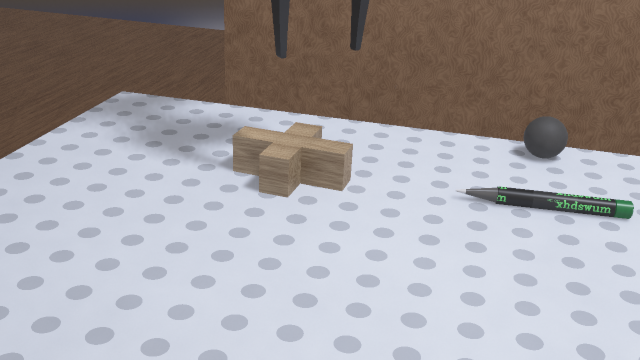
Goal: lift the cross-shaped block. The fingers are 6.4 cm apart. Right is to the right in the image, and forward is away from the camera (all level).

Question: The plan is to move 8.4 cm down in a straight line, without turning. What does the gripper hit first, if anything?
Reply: The cross-shaped block
